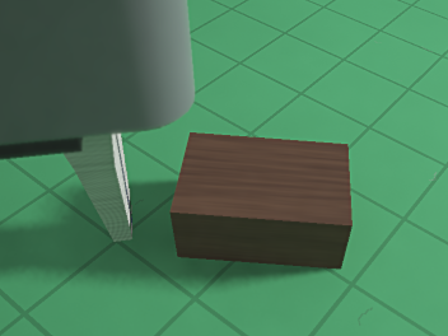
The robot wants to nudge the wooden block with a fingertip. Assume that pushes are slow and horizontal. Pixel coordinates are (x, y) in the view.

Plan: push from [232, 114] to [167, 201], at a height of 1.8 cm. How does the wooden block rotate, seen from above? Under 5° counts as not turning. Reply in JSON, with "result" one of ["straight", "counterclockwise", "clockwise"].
{"result": "counterclockwise"}
